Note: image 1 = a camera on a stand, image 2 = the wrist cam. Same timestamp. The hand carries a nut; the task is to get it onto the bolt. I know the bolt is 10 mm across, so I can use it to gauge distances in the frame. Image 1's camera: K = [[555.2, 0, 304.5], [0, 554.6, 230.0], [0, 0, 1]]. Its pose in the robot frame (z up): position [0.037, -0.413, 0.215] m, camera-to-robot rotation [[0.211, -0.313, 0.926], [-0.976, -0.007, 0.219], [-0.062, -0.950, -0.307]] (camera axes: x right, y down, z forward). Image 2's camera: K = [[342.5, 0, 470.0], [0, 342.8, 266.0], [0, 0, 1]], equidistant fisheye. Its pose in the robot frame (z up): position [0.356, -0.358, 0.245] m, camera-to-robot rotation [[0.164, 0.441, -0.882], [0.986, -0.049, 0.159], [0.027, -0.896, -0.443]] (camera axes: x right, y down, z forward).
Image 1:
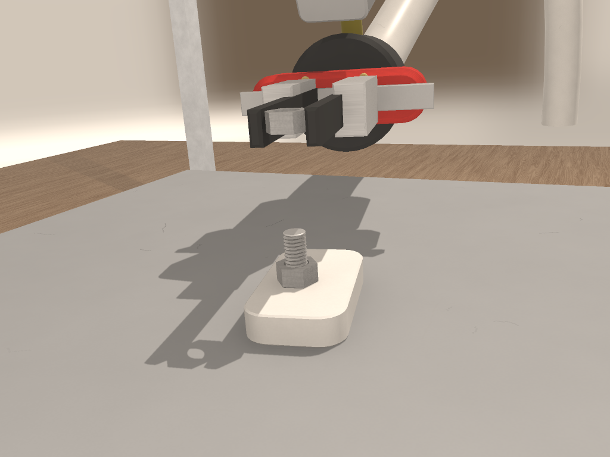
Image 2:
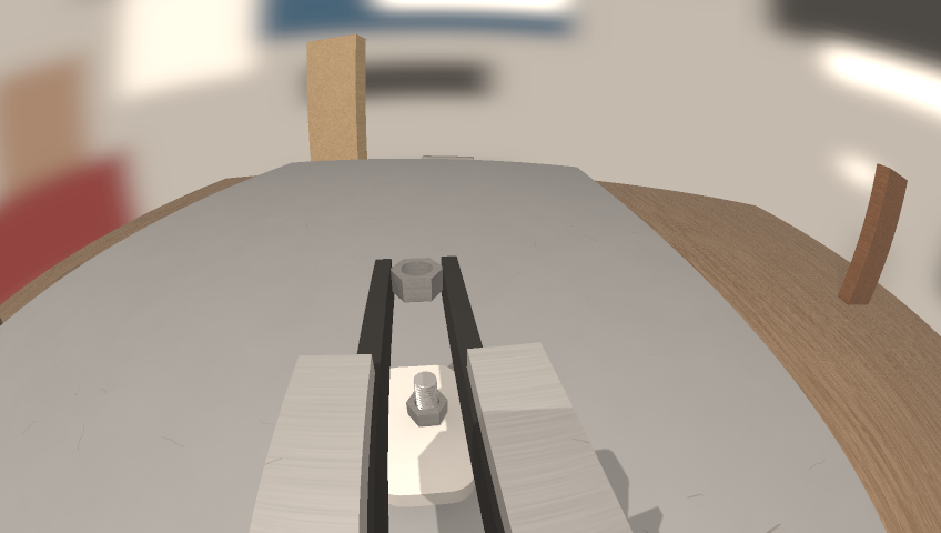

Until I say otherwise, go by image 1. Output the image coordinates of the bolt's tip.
(294, 231)
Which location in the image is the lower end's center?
(287, 131)
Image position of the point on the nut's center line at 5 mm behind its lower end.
(286, 119)
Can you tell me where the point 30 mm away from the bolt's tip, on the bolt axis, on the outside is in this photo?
(289, 161)
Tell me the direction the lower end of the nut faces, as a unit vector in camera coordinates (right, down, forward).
[0.06, 0.95, 0.31]
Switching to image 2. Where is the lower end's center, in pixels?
(417, 290)
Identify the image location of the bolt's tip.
(425, 378)
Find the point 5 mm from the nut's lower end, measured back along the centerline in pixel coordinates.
(417, 277)
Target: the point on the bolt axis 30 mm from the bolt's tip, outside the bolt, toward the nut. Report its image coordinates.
(421, 320)
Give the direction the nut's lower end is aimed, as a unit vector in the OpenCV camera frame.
[-0.03, 0.90, 0.44]
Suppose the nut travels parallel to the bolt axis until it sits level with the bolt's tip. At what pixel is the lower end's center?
(423, 377)
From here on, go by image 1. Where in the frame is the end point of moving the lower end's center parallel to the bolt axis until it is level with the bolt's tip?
(294, 232)
